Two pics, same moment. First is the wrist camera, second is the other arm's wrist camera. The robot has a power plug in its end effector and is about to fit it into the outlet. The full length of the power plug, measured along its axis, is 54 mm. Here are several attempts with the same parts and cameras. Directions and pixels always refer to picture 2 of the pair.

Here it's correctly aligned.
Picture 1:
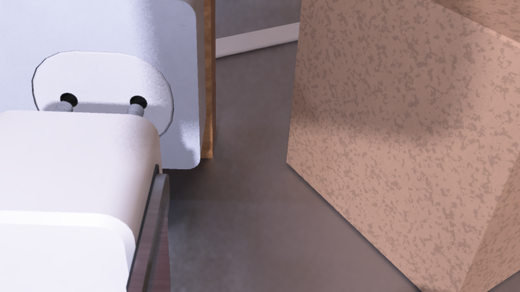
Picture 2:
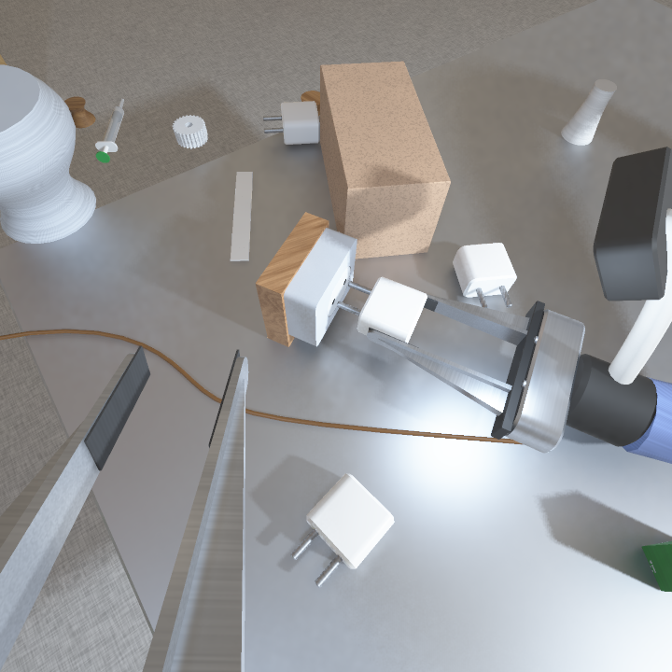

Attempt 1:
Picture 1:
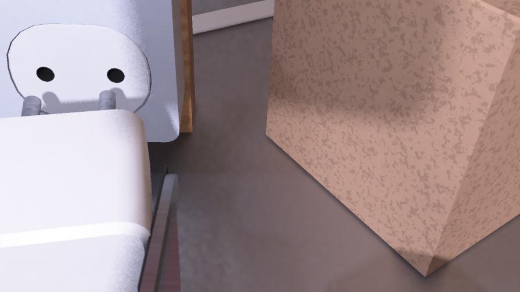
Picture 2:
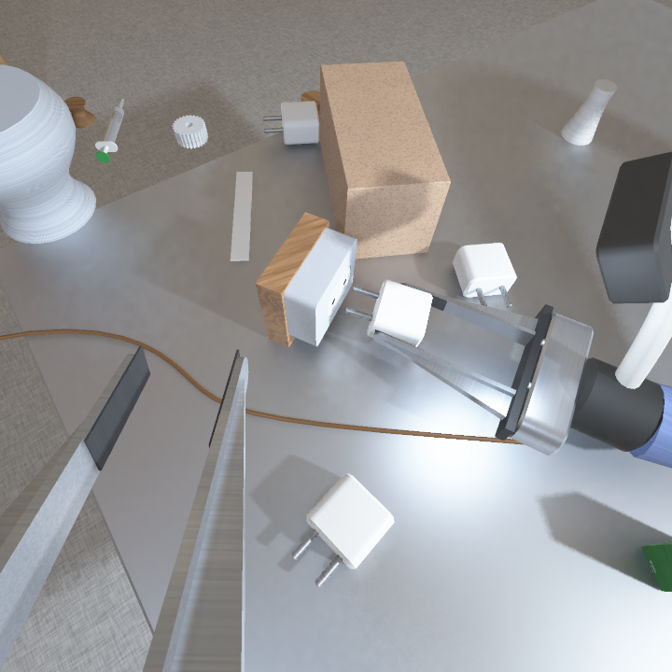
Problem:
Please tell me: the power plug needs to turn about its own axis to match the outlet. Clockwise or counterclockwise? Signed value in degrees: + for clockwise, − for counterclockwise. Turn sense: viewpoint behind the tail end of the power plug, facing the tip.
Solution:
0.0

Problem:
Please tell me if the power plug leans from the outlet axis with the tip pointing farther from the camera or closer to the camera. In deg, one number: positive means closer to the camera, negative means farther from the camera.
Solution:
10.0

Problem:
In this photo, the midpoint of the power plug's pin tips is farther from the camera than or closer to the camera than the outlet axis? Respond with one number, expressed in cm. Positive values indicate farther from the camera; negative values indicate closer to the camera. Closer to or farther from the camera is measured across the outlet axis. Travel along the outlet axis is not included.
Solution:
0.1

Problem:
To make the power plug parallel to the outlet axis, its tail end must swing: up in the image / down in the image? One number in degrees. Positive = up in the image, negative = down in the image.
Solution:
-4.0

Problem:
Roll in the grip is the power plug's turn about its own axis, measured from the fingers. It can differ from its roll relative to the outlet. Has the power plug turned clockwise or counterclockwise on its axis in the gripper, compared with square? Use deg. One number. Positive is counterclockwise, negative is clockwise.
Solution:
-0.8
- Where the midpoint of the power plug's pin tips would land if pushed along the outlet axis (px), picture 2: [338, 294]
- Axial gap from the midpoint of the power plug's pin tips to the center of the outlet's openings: 0.9 cm

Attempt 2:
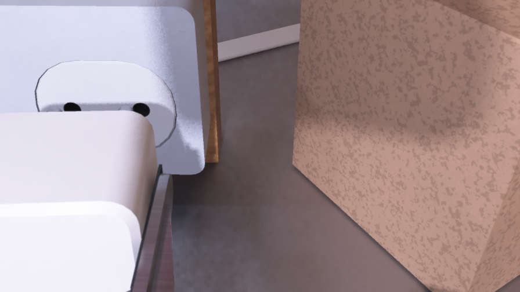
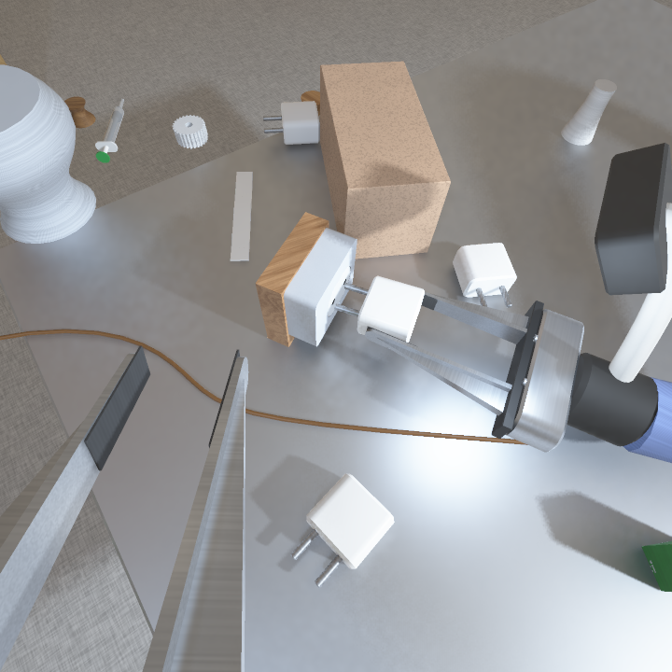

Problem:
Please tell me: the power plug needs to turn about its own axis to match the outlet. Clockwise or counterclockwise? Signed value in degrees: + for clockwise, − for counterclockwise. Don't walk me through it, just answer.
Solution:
-0.8

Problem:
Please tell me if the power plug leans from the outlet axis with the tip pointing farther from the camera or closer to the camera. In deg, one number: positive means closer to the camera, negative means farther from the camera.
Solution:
0.1

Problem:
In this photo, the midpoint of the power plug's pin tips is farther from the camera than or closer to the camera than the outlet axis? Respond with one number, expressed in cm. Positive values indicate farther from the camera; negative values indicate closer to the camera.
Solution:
-0.3

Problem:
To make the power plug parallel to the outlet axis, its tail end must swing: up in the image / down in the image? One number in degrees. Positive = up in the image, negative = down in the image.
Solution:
-5.0

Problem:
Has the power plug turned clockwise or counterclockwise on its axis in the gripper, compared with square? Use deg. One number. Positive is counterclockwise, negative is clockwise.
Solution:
1.5
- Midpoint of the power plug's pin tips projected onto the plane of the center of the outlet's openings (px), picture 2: [337, 294]
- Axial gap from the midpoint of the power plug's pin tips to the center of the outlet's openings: 0.2 cm

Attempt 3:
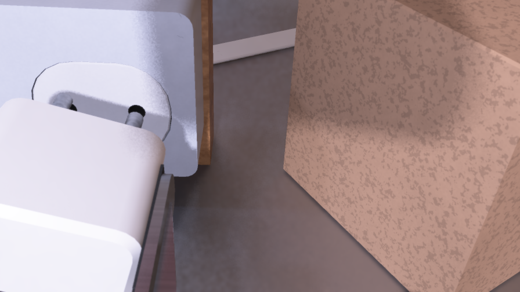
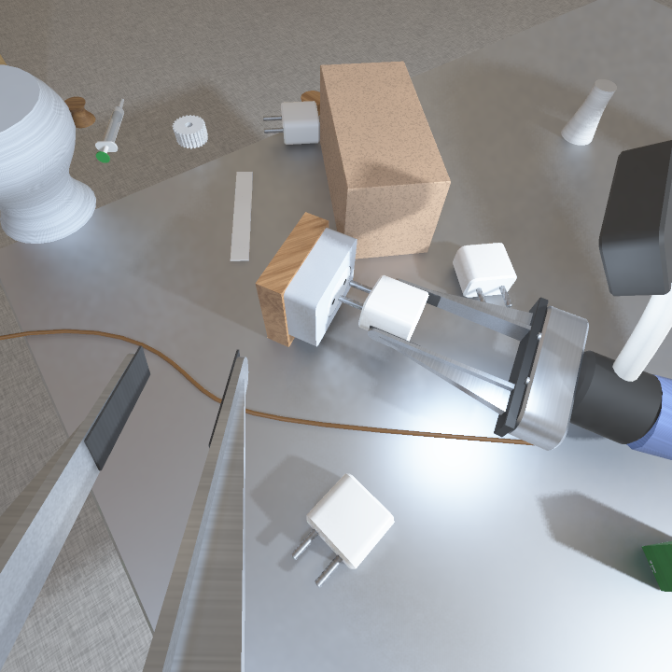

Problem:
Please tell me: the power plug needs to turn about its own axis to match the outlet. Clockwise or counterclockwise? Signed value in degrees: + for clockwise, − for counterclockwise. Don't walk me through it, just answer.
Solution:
-16.1

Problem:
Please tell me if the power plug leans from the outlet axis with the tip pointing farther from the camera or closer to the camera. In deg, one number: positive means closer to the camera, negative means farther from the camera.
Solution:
0.0

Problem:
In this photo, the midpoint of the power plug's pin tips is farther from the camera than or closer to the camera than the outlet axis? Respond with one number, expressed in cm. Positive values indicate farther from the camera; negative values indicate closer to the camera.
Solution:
-0.2

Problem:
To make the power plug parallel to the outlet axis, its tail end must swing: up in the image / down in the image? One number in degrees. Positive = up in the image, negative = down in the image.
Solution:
0.0

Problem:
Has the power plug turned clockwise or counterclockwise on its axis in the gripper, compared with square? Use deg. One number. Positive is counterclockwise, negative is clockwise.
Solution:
-16.1
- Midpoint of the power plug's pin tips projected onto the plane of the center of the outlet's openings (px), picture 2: [339, 288]
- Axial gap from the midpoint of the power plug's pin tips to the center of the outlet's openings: 0.4 cm
